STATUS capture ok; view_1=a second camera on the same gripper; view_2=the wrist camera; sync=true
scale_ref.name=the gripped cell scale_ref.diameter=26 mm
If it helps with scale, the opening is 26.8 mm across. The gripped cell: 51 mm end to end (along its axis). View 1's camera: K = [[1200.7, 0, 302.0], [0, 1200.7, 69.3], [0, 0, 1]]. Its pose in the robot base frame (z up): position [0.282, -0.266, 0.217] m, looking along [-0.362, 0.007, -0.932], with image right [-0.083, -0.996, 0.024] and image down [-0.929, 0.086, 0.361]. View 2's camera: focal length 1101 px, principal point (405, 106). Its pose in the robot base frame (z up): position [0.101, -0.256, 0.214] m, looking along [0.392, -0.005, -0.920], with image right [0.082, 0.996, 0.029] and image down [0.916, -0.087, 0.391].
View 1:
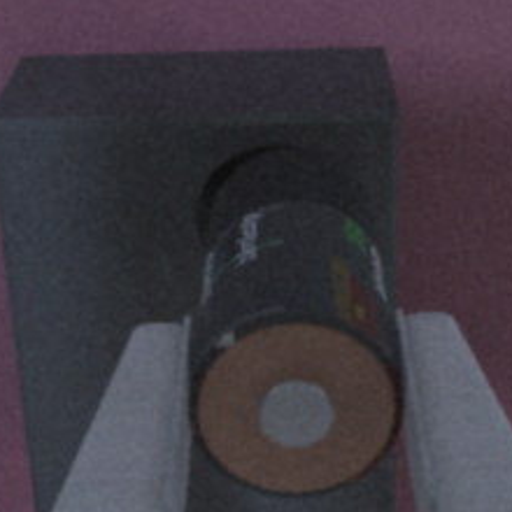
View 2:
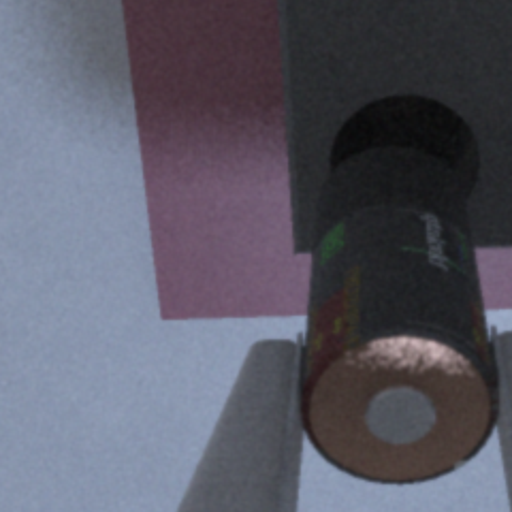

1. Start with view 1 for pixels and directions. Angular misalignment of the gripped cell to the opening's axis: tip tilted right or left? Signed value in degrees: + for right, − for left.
0

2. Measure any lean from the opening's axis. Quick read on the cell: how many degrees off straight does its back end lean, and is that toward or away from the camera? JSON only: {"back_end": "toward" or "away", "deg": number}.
{"back_end": "toward", "deg": 2}

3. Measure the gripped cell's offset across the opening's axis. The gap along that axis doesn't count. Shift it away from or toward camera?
Away

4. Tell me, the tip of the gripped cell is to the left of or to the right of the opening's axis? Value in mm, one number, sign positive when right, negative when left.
3

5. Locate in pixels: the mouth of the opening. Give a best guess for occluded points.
(275, 217)

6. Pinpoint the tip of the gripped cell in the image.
(291, 223)

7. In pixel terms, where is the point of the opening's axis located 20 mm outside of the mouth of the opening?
(276, 280)

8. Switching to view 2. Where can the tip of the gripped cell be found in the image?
(391, 212)

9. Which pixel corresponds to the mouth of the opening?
(404, 164)

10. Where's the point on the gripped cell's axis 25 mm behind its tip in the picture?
(395, 298)

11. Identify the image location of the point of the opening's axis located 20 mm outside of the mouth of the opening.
(408, 218)

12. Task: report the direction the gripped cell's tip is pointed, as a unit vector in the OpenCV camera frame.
[-0.03, -0.43, 0.90]

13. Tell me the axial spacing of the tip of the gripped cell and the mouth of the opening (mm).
10 mm

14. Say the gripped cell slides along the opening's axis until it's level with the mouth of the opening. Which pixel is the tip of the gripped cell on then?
(390, 185)

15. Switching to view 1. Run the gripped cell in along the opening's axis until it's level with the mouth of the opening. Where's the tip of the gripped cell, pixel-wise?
(290, 194)

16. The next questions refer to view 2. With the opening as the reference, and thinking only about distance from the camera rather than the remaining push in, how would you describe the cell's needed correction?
Closer to the camera

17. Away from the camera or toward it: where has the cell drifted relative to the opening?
Away from it
